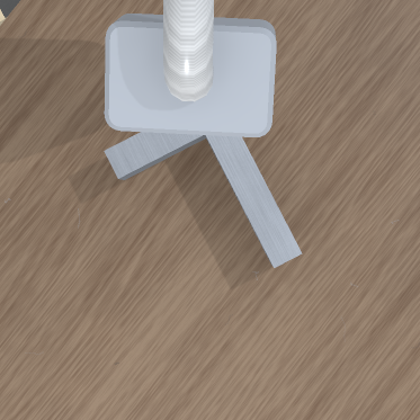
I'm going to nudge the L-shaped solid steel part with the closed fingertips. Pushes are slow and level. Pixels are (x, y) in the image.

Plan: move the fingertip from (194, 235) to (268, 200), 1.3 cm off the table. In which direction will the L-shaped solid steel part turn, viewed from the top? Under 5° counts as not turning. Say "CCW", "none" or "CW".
CCW

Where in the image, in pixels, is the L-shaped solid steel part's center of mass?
(214, 167)

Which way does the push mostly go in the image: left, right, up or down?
right
